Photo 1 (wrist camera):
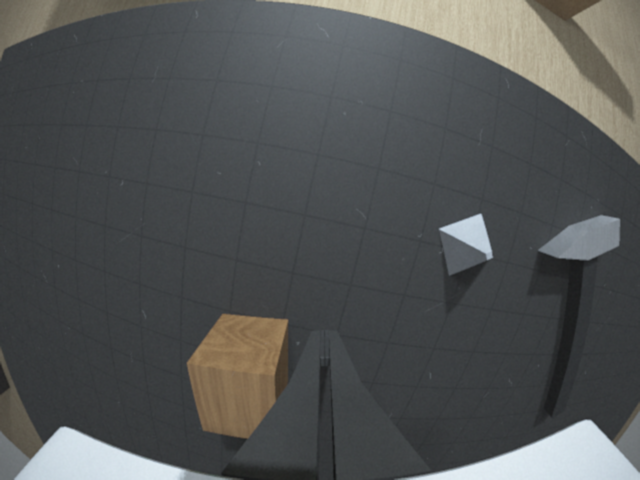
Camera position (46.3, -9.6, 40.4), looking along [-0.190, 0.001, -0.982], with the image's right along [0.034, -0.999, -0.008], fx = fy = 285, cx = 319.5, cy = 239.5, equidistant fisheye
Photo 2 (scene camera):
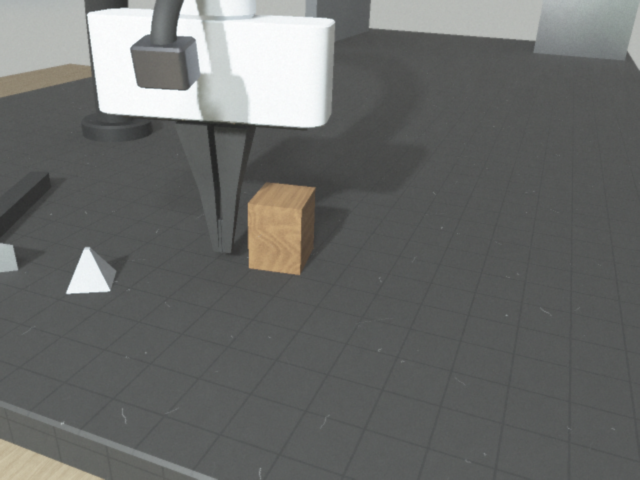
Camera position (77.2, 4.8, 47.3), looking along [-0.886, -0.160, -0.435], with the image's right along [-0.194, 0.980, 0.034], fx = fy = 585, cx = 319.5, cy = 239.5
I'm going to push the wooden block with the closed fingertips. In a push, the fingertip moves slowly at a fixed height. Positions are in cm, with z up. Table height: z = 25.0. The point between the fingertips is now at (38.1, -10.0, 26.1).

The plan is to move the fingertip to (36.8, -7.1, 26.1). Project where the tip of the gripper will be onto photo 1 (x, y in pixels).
(274, 351)

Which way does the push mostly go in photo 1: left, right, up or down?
left

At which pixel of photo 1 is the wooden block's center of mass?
(246, 374)

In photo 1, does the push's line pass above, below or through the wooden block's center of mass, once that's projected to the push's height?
Through it

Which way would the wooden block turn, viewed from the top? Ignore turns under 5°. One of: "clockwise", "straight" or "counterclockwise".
straight
